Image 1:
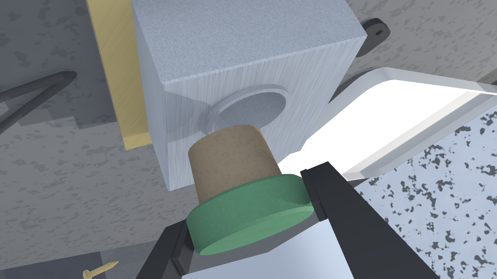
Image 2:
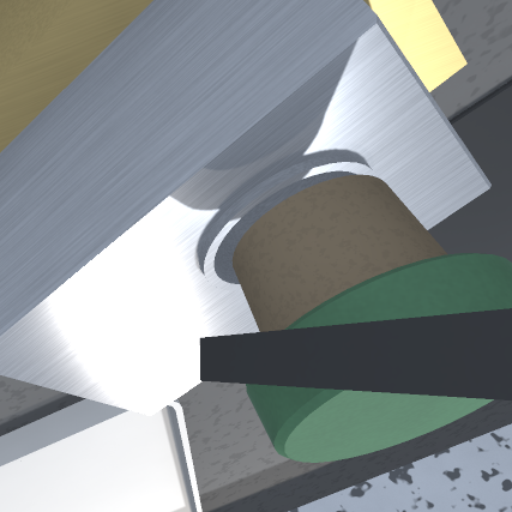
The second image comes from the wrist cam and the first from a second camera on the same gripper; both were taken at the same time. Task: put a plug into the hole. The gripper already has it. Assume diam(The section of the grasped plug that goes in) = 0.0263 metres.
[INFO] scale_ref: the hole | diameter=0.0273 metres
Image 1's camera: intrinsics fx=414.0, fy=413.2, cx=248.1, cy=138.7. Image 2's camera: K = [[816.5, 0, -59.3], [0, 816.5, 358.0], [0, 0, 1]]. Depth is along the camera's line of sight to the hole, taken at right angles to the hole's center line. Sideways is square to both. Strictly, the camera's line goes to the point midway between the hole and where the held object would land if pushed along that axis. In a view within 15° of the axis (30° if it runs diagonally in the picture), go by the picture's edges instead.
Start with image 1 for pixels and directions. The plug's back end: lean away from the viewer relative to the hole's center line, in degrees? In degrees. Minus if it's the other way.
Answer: 3
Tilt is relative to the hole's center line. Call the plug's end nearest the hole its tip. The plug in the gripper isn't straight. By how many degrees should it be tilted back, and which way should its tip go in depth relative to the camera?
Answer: 3°, tip away from the camera
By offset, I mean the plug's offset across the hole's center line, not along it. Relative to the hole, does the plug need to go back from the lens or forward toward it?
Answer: Back from the lens, 8 mm.
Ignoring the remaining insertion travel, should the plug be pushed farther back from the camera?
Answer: Yes.
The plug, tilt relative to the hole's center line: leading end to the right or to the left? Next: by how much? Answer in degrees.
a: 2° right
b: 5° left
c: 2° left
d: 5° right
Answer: a
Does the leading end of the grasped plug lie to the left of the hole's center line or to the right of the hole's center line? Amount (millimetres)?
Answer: 11 mm left
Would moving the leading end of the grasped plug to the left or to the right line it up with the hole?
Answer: Right
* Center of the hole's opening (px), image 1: [249, 116]
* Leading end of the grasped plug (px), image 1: [224, 143]
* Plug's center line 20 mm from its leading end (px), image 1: [245, 201]
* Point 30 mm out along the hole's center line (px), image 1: [284, 194]
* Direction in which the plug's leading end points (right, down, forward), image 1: [-0.34, -0.88, 0.34]
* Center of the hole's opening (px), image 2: [289, 231]
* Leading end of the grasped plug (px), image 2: [309, 232]
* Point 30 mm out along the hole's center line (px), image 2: [390, 374]
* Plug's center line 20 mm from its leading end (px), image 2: [375, 340]
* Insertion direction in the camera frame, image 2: [-0.29, -0.80, 0.52]
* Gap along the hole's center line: 9 mm
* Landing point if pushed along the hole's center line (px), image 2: [279, 190]
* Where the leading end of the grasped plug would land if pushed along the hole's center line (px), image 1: [214, 119]
